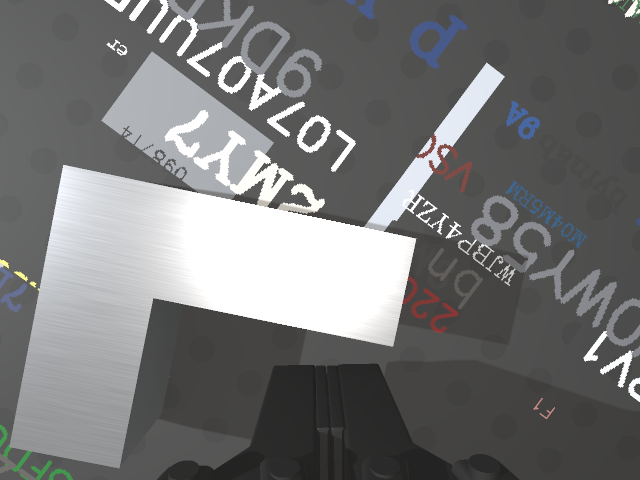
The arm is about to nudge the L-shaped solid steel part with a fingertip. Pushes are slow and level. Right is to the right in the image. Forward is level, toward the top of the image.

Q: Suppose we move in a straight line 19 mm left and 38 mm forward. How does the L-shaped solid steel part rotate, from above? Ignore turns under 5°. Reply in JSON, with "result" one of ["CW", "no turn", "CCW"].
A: {"result": "CCW"}
